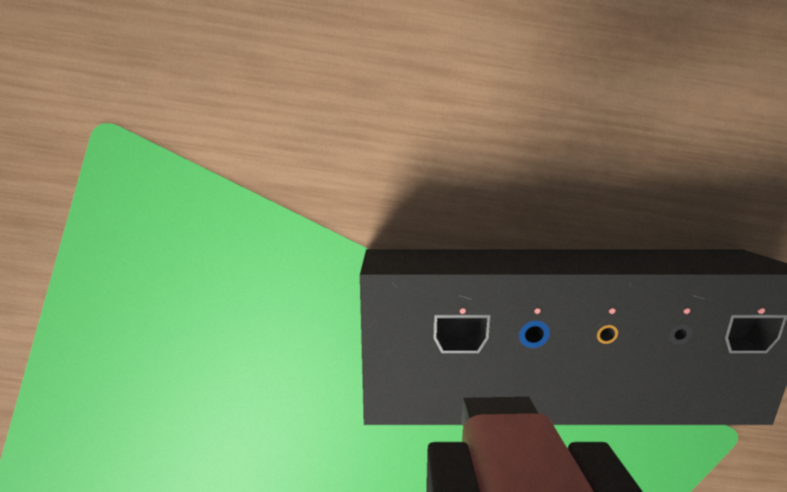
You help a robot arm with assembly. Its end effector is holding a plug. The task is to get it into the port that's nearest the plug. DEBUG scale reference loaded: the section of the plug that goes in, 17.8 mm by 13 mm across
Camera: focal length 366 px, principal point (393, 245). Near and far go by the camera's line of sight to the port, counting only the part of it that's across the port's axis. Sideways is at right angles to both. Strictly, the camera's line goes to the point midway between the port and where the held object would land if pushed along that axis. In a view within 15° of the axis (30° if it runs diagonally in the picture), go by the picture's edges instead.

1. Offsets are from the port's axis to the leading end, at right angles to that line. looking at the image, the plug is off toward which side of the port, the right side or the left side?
the right side
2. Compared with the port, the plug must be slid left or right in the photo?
Left
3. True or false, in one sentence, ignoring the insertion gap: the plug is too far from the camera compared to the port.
True, it is too far from the camera.
